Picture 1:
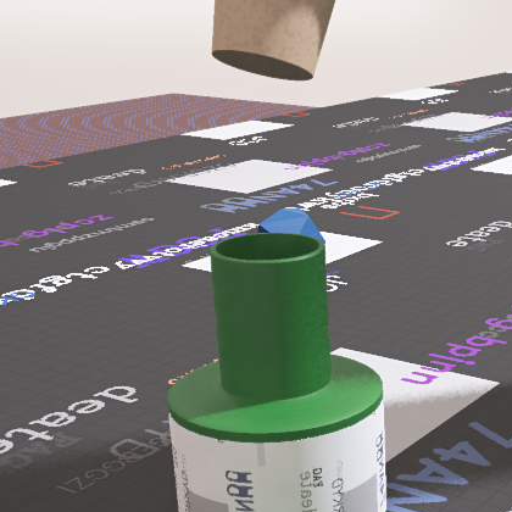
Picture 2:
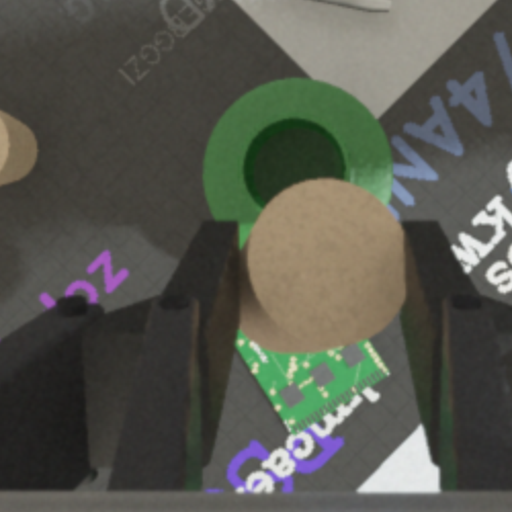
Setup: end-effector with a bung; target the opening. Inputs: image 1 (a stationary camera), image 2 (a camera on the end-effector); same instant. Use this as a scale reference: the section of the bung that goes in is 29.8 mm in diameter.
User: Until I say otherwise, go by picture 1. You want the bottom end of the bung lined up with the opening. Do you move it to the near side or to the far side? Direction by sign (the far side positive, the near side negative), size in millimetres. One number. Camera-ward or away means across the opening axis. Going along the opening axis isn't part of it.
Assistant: 30.6
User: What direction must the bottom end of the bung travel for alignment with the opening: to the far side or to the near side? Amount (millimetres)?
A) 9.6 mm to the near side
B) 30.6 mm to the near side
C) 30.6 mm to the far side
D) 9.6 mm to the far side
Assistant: C
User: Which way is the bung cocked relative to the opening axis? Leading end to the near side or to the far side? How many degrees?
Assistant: 17 deg to the near side
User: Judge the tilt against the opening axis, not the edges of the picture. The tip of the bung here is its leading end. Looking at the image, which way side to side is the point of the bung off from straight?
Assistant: Left
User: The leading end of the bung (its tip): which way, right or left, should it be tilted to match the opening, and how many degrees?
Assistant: Right, 13°
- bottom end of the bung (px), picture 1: (262, 65)
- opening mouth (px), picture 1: (267, 246)
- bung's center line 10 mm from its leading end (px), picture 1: (269, 26)
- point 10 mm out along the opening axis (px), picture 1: (265, 213)
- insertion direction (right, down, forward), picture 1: [-0.01, 0.93, 0.37]
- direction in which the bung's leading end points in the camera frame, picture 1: [-0.18, 0.98, 0.03]
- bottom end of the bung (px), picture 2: (283, 296)
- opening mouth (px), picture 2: (294, 169)
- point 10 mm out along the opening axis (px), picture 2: (293, 168)
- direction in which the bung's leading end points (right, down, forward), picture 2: [-0.25, 0.34, 0.91]
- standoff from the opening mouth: 54.6 mm
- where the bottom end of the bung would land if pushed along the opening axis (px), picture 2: (291, 274)
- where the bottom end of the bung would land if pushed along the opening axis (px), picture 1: (276, 275)
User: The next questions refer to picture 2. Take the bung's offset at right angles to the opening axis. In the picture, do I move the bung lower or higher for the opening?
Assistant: Move it higher in the picture.
